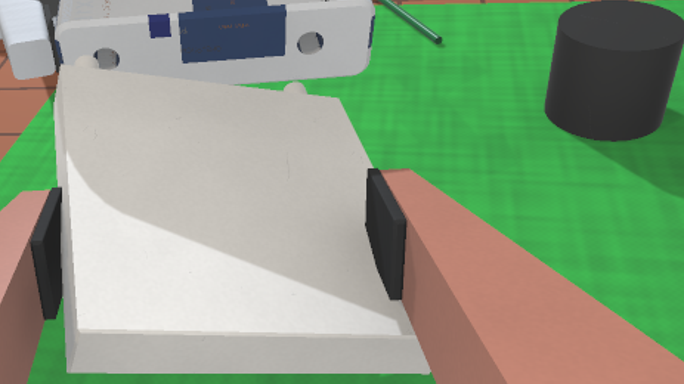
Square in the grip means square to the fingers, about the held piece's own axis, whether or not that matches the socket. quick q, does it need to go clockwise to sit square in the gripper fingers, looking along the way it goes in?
no
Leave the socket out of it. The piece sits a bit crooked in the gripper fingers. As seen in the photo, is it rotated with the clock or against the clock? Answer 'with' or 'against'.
with
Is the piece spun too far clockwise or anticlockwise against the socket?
clockwise
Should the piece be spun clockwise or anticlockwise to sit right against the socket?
anticlockwise
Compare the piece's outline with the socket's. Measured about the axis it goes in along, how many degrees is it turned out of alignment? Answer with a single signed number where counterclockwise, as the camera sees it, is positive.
-18 degrees
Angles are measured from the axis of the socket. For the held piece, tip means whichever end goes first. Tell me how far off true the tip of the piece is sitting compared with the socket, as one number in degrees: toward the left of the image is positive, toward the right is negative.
7°
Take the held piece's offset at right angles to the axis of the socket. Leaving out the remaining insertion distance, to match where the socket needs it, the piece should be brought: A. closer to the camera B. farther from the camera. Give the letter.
B
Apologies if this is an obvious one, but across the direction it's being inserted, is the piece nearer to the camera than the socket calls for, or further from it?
nearer
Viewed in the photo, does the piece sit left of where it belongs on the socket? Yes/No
Yes
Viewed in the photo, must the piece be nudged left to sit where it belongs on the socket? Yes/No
No
